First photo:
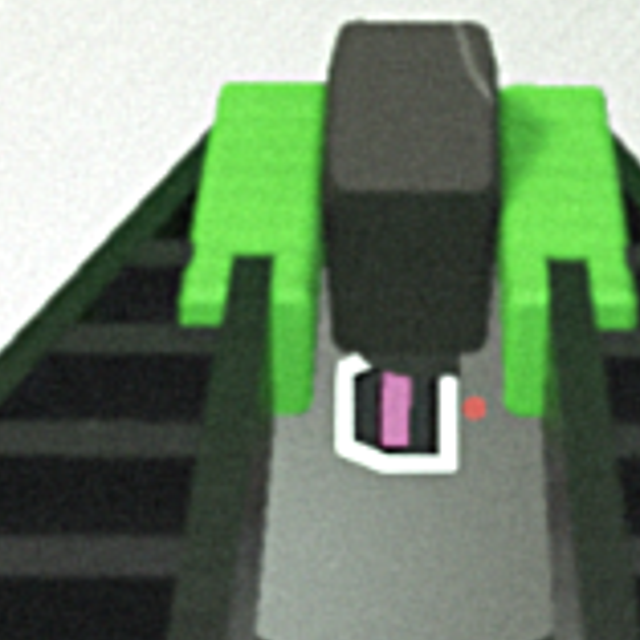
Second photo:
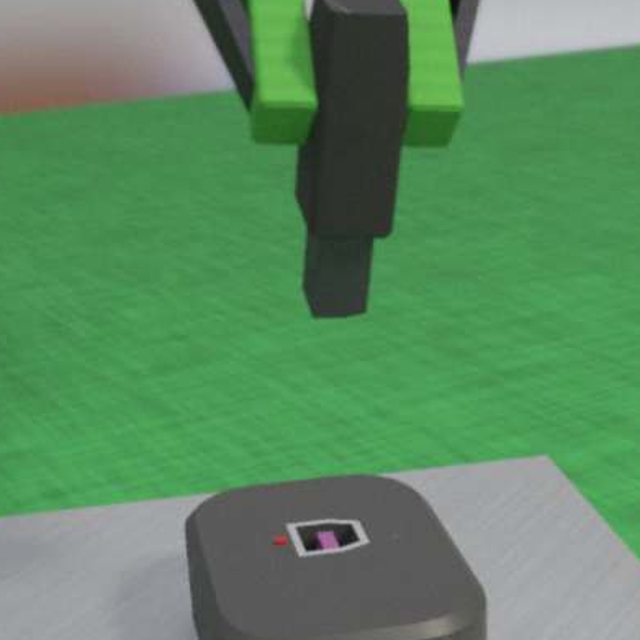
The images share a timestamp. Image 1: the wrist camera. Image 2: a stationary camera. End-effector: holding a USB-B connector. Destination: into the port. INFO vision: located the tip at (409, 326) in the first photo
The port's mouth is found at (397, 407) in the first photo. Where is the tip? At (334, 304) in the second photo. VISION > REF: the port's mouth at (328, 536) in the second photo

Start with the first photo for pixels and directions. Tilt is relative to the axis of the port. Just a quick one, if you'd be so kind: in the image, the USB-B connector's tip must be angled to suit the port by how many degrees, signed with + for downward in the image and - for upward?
-12°
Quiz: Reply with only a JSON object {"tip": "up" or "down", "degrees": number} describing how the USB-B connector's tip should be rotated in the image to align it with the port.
{"tip": "up", "degrees": 12}
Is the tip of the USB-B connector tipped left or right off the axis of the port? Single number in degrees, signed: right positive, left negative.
+5
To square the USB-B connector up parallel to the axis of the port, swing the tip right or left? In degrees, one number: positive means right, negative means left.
-5
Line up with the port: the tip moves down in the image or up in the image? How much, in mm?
down, 3.0 mm
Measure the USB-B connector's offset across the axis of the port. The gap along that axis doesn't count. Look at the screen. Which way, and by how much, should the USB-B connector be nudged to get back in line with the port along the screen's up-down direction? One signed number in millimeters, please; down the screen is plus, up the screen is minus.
+3.0 mm
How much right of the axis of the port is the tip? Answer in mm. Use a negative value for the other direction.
-1.8
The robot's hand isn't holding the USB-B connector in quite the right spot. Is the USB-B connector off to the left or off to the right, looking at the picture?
It's off to the left.
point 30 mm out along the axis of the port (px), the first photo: (428, 373)
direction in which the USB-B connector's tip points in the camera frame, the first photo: [-0.06, 0.44, 0.90]
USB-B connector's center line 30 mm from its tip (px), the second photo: (354, 74)
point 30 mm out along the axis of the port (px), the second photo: (318, 330)
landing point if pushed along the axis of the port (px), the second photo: (345, 543)
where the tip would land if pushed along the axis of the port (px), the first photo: (377, 373)
